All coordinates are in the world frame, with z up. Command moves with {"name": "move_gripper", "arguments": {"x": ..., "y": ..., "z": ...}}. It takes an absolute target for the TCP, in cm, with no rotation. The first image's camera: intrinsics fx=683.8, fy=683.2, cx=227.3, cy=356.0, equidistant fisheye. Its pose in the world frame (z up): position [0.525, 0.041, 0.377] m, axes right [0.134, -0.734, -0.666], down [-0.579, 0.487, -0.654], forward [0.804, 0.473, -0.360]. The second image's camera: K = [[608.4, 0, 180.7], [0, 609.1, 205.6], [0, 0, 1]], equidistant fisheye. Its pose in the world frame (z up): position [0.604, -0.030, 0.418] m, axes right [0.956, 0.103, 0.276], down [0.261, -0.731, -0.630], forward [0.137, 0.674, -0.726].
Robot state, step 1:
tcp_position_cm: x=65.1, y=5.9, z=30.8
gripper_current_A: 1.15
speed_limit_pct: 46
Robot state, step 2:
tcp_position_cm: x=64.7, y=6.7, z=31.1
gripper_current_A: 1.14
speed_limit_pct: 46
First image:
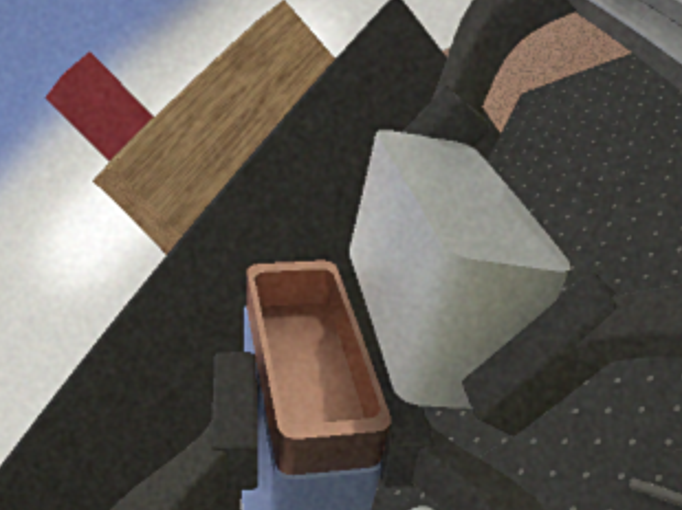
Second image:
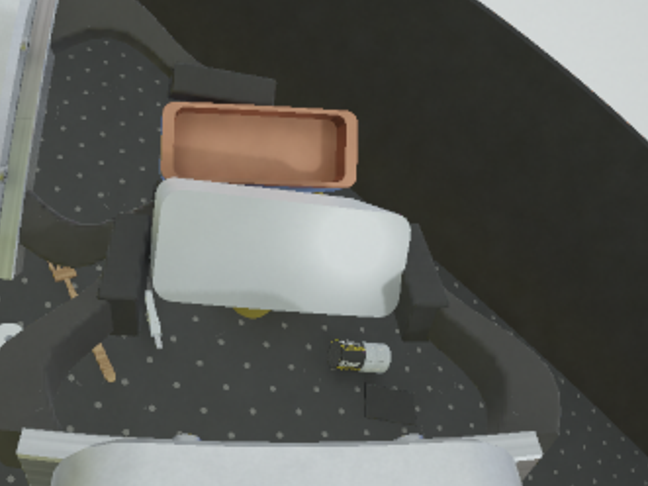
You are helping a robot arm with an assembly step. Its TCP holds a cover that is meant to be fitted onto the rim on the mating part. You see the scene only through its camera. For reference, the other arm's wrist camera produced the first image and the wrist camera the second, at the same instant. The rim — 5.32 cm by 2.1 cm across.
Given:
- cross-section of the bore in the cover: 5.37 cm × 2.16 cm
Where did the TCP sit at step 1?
x=65.1, y=5.9, z=30.8

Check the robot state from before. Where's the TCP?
x=64.7, y=6.7, z=31.1

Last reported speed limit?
46%

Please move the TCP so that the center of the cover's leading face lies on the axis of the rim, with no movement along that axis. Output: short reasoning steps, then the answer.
Now at x=64.7, y=6.7, z=31.1
Move by x=-0.5, y=1.7, z=1.5
x: 64.7 - 0.5 = 64.2
y: 6.7 + 1.7 = 8.4
z: 31.1 + 1.5 = 32.6
=> {"name": "move_gripper", "arguments": {"x": 64.2, "y": 8.4, "z": 32.6}}
